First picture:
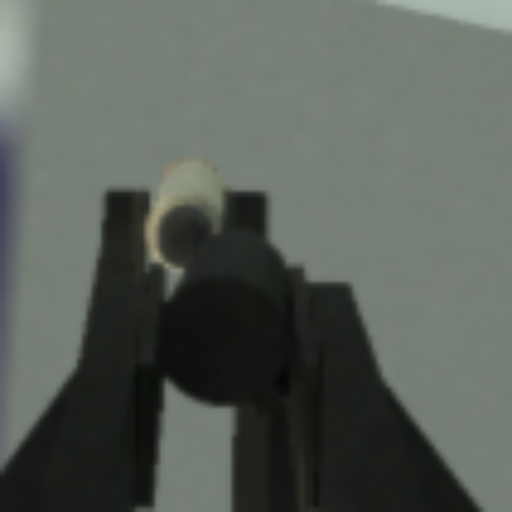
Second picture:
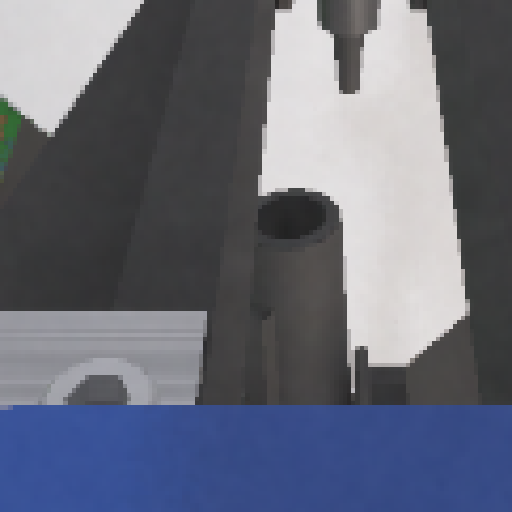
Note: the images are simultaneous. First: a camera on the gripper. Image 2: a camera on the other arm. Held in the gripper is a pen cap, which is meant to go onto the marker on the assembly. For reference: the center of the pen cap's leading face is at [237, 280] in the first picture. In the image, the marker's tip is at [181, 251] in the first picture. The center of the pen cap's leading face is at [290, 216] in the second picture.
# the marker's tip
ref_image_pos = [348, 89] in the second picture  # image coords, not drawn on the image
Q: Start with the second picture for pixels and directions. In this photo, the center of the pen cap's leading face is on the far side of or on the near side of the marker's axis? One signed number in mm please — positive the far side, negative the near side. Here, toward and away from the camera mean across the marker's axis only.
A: -1.4

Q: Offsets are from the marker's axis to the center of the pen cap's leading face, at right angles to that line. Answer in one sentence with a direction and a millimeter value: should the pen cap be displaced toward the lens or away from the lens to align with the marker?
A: It should be displaced 1.4 mm away from the lens.

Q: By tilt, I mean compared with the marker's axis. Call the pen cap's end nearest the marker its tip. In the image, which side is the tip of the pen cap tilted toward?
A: Left
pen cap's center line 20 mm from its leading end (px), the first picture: [230, 305]
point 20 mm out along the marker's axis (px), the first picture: [178, 271]
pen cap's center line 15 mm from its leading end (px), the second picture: [296, 318]
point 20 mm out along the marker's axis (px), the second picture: [348, 227]
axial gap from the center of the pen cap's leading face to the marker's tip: 17.4 mm
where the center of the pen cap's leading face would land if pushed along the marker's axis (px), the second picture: [289, 95]
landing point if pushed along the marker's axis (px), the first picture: [235, 262]

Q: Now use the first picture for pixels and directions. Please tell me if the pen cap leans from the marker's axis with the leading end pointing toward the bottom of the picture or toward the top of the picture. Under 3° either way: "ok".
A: ok
